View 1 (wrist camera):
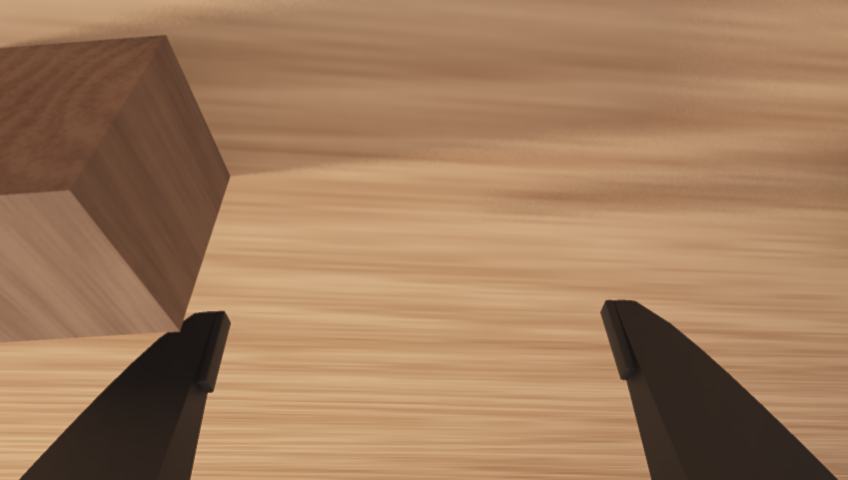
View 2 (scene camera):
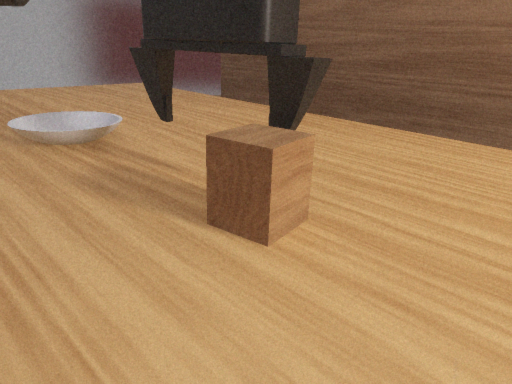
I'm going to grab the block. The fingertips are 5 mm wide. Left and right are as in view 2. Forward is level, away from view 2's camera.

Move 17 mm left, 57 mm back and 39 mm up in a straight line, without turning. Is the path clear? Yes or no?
No
